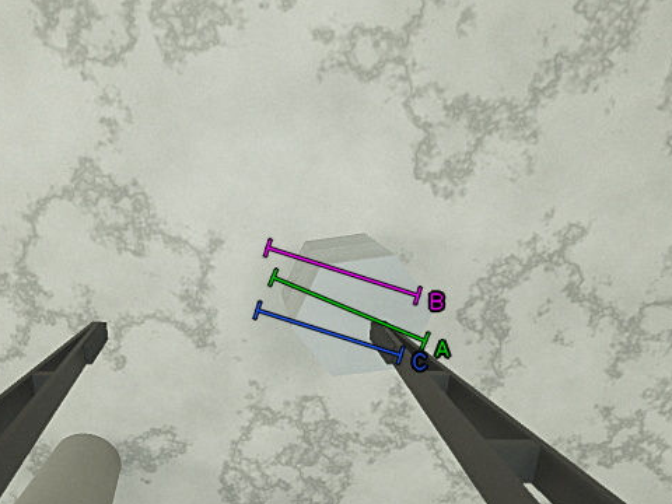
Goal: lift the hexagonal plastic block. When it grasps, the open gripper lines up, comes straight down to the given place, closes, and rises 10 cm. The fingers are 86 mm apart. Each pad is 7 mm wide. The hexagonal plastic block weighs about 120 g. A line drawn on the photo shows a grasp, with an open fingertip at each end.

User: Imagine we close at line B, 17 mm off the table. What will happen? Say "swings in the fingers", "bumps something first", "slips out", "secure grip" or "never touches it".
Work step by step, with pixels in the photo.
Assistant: Open fingertips: (267, 247) and (417, 295)
Way in: clear.
The fingers overlap it by 27 mm from their tips.
Width at the pads: 58 mm
Once gripped, the pads press on it head-on.
Weight: about 120 g
Center of mass: (349, 300), 13 mm horizontally from the middle of where it's gripped
The pads can hold that.
Answer: secure grip
